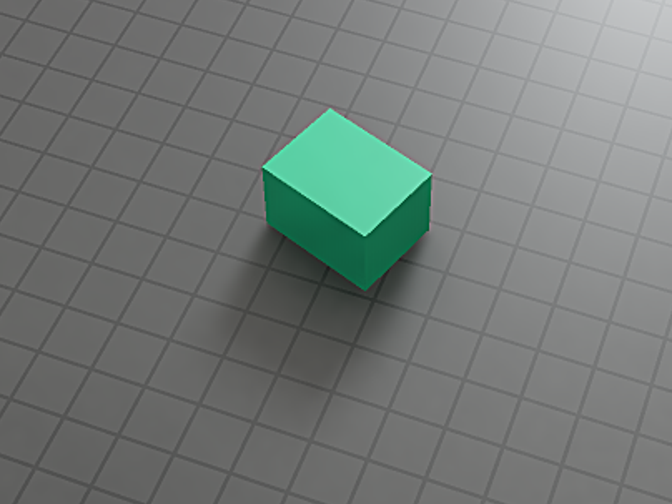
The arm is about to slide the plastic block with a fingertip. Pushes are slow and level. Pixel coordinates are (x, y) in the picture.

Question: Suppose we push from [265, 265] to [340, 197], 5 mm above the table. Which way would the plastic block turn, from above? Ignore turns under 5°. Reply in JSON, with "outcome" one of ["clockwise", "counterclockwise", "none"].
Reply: {"outcome": "clockwise"}
